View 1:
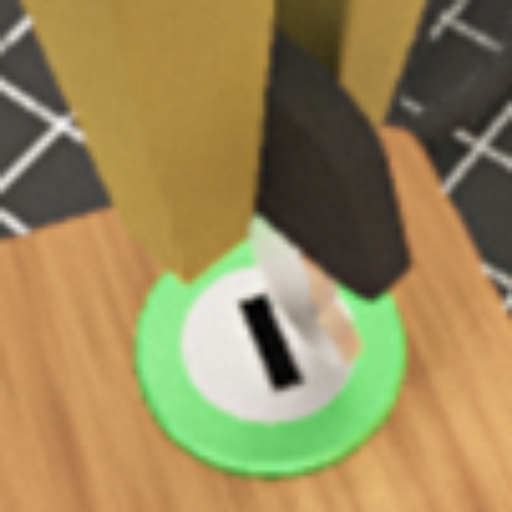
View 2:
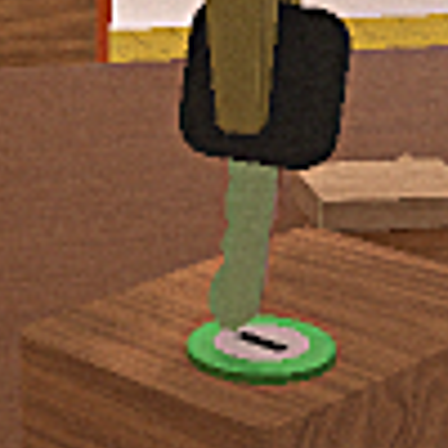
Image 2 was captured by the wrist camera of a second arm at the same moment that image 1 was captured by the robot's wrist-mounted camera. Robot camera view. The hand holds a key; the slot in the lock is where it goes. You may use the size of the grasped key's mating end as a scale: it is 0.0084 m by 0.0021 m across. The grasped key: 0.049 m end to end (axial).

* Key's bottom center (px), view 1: (327, 345)
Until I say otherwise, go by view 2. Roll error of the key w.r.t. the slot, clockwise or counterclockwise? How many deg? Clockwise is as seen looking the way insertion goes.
Counterclockwise, 23.4°
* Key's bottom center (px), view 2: (229, 328)
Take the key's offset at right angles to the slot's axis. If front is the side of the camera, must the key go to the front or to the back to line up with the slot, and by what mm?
To the back, 0.9 mm.
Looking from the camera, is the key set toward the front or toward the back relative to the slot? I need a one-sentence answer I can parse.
It is set toward the front.
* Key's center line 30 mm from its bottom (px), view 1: (262, 169)
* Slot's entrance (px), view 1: (270, 341)
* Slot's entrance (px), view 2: (261, 342)
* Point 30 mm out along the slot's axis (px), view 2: (266, 150)
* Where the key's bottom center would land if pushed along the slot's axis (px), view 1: (326, 358)
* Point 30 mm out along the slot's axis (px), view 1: (274, 132)
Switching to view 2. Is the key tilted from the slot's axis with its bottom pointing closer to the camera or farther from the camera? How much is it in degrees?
Closer, 9.6°
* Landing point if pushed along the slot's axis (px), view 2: (229, 343)
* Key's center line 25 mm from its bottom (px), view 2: (252, 164)
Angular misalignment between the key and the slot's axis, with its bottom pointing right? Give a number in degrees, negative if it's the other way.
-6.5
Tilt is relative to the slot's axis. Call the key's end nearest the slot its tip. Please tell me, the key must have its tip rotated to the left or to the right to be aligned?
To the right.
